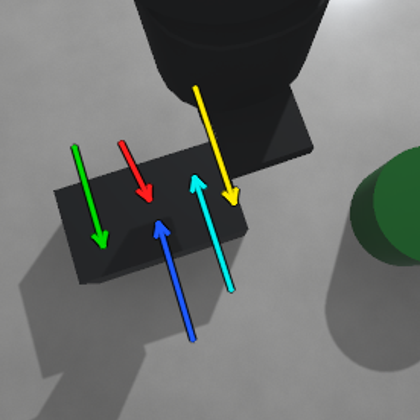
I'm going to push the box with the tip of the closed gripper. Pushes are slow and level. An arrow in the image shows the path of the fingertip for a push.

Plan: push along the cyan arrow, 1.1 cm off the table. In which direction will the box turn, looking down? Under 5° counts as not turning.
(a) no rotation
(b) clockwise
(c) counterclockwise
c
